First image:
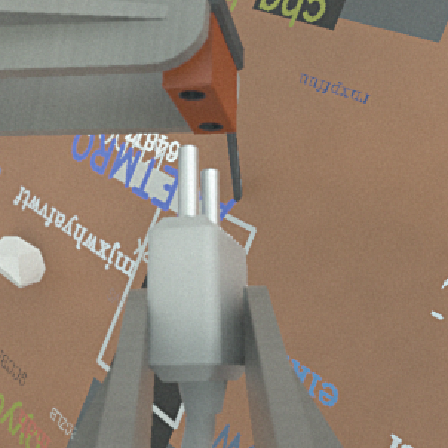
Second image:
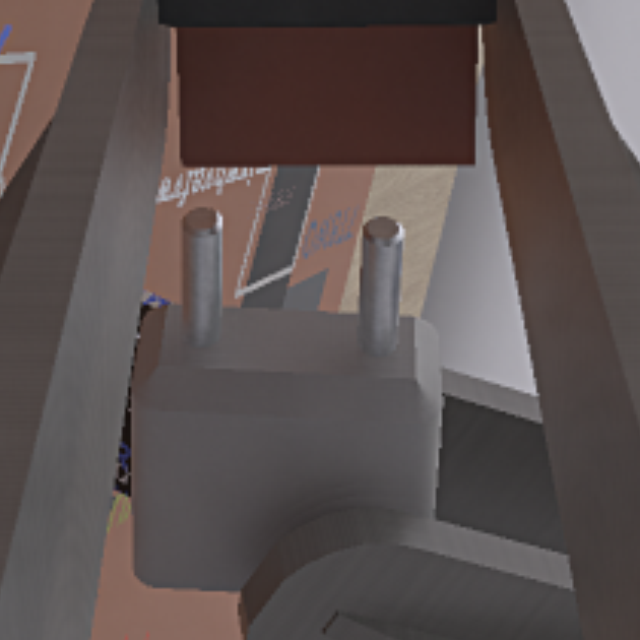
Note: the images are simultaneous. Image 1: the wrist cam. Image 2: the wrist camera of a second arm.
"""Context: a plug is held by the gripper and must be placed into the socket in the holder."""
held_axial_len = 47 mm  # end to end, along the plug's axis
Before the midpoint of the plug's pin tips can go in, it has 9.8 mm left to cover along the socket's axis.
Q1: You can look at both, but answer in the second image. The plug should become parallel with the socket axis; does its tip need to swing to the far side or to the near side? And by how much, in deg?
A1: Far side, 2.0 degrees

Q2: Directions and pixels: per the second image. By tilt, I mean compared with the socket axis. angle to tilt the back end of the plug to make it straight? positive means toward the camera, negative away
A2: +2.0°

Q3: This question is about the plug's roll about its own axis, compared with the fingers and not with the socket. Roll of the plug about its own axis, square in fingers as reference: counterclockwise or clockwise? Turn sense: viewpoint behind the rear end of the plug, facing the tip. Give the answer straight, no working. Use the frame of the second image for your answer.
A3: Counterclockwise

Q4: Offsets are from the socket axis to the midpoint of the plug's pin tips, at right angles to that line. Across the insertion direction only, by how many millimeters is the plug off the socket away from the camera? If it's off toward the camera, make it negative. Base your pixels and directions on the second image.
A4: -1.1 mm

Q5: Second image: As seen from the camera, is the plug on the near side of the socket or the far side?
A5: near

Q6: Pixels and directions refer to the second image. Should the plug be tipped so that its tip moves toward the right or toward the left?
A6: Its tip should move toward the left.

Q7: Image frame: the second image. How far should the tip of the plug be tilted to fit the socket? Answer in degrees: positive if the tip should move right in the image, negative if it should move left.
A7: -2.1°

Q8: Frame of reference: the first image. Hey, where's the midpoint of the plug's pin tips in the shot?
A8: (199, 159)

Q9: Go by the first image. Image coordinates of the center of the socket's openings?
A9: (202, 112)

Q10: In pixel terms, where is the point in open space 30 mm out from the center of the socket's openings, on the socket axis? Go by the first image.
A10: (198, 246)

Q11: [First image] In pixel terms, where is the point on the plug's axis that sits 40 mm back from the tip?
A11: (202, 347)

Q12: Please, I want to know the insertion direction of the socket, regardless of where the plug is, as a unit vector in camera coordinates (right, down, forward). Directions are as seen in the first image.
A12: [0.03, -0.93, 0.37]

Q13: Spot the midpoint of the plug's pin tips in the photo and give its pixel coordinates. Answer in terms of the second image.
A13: (292, 223)

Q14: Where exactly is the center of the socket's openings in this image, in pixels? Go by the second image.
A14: (327, 136)

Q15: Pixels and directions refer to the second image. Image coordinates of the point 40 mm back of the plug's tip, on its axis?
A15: (283, 511)

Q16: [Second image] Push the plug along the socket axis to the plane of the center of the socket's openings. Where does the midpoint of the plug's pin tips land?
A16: (291, 143)

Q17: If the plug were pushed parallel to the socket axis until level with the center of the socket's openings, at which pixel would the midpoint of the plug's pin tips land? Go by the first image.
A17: (200, 118)

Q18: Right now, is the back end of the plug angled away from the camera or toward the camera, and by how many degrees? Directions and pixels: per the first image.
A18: Away from the camera, 1.6 degrees

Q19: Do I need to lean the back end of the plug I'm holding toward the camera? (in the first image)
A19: Yes.

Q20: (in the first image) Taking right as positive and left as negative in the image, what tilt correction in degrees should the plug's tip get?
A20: 2.4°

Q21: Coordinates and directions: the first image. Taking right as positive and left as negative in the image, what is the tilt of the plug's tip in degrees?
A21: -2.4°
